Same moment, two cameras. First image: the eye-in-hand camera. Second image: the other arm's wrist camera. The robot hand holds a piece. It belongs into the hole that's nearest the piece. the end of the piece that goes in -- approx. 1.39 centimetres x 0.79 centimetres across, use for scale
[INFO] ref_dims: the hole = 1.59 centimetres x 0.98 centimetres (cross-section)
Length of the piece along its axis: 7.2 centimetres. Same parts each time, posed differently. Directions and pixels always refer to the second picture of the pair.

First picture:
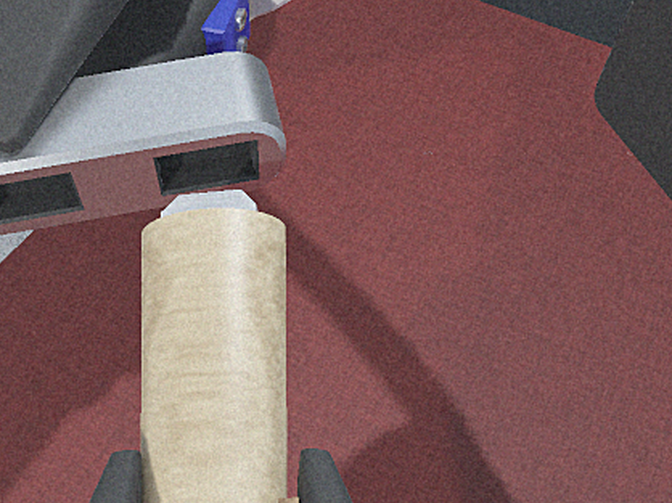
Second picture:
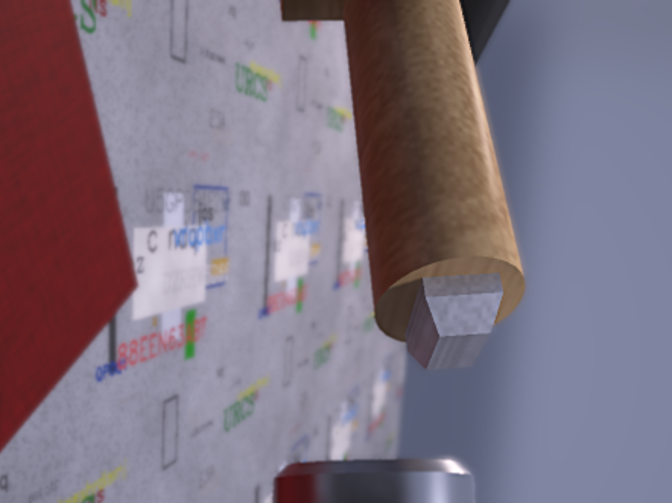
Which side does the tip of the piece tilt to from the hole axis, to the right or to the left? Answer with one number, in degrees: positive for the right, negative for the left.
6.3
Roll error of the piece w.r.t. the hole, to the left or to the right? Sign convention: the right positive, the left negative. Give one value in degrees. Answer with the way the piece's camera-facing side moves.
7.5
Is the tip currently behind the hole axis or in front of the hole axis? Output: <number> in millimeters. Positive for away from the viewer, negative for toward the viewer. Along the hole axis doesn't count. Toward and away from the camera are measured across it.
0.8
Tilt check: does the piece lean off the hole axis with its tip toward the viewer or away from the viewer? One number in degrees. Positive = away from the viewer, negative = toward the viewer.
-9.4
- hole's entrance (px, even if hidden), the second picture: [378, 468]
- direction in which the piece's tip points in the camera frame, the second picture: [0.12, 0.92, -0.37]
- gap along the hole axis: 12.1 mm

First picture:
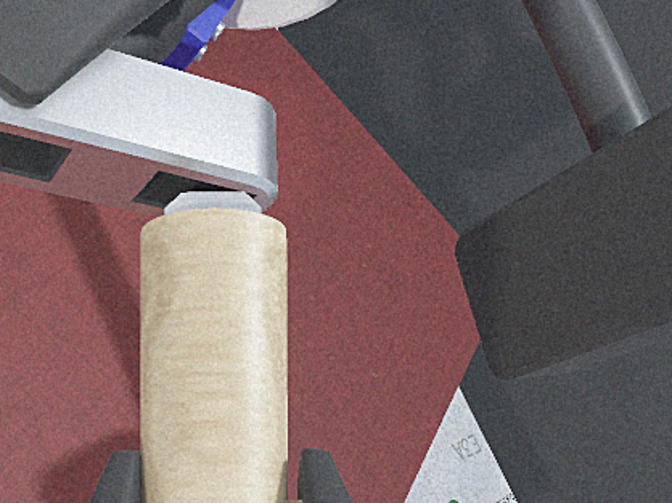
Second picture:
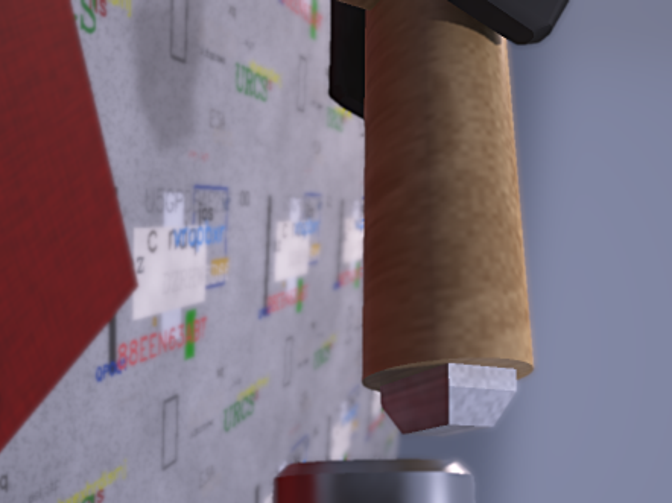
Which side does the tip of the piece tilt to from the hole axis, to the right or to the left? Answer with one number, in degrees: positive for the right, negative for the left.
0.0
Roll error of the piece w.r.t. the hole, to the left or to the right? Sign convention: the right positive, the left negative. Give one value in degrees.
28.7
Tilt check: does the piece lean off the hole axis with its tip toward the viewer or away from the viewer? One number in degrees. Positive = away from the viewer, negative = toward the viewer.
0.0
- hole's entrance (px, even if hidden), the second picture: [378, 468]
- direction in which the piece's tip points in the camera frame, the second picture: [0.02, 0.98, -0.21]
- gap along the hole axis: 3.7 mm

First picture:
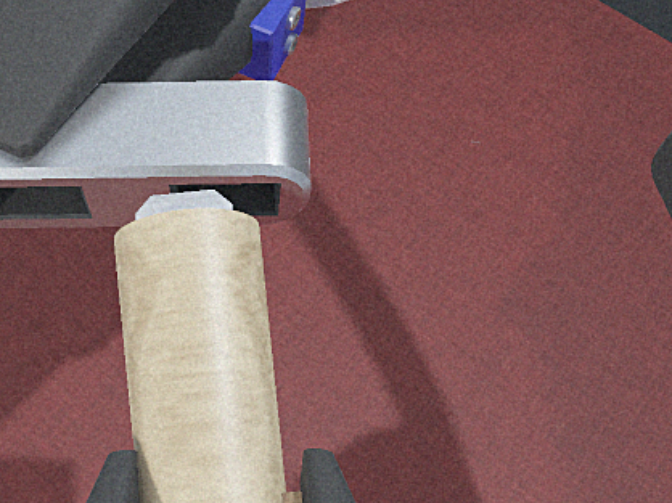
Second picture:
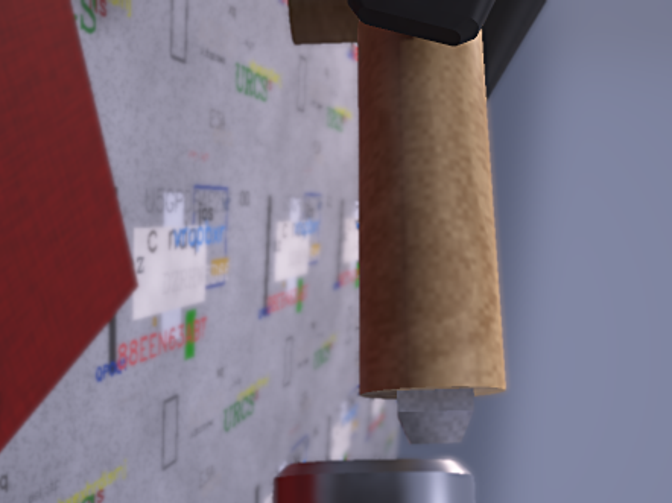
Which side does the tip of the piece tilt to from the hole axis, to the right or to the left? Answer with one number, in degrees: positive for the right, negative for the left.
0.5
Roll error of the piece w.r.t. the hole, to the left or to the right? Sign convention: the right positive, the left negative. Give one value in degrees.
0.0
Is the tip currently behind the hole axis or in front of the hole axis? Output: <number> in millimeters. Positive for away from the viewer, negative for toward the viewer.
6.3
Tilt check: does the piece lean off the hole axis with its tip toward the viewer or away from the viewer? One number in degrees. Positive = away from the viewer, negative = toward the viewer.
5.6
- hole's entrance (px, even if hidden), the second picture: [378, 468]
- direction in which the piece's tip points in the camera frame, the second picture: [0.03, 0.99, -0.12]
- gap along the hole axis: 3.1 mm

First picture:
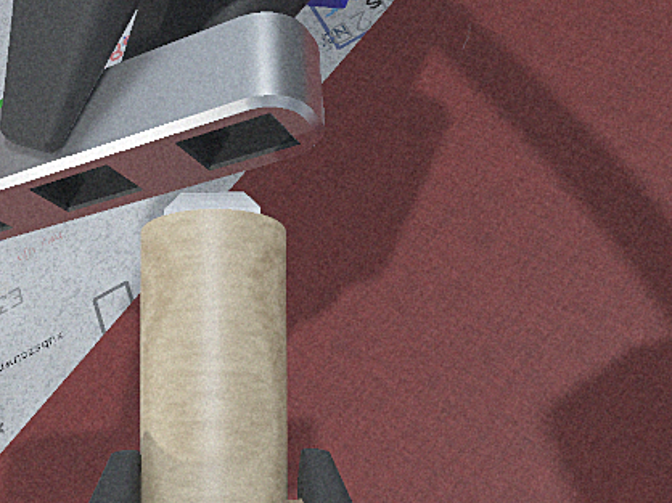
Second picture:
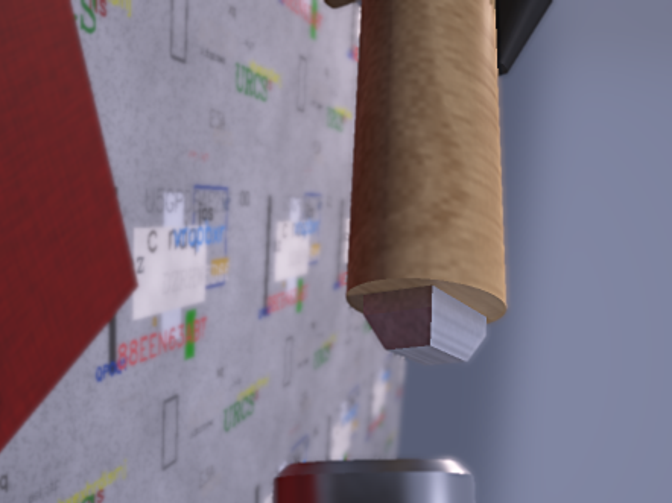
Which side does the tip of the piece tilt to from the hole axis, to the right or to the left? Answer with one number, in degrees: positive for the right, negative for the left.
-2.0
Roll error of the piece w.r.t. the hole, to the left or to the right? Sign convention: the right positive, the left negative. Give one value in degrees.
-28.4
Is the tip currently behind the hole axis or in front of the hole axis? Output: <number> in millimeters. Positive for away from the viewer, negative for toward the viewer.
1.8
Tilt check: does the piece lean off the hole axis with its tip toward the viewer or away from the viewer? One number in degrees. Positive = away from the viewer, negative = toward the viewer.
0.2
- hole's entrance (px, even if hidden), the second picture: [378, 468]
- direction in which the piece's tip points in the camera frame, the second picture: [-0.02, 0.98, -0.21]
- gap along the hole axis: 12.0 mm
